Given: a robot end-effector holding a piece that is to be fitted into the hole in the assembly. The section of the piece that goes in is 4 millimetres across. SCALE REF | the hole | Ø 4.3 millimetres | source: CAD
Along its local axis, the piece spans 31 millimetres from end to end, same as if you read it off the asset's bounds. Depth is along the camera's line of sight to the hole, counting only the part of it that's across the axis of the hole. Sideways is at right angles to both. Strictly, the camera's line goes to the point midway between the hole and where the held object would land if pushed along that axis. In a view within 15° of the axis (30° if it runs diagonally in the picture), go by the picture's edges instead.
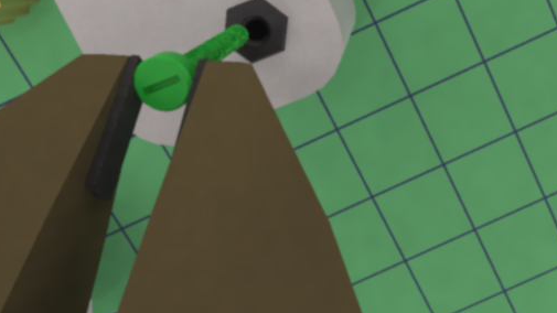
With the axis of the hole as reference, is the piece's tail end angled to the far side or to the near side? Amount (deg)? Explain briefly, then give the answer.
If it were straight, the piece would be seen about 17° from end-on
It's seen about 22° from end-on
Its tail end leans 22 - 17 = 5° to the far side, so its tip points to the near side
Answer: far side, 5°
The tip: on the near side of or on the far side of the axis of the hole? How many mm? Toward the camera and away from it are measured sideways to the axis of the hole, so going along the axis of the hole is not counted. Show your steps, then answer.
Tip at [238, 34], hole at [254, 30]
Gap along the axis ≈ 0.3 mm
Pushed straight in, it lands at [238, 34]
Its miss has a component of 15.6 px to the far side
Scale that way ≈ 5.3 px/mm
Offset = 15.6 / 5.3 = 2.9 mm
Answer: far side, 2.9 mm
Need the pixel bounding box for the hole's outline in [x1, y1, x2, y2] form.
[243, 19, 266, 42]
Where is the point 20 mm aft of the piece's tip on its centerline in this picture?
[195, 62]
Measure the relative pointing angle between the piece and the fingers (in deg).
43°
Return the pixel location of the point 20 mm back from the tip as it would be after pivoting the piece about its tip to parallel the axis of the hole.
[202, 55]
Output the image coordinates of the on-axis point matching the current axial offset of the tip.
[254, 31]
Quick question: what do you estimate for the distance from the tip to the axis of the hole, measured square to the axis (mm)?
3.1 mm
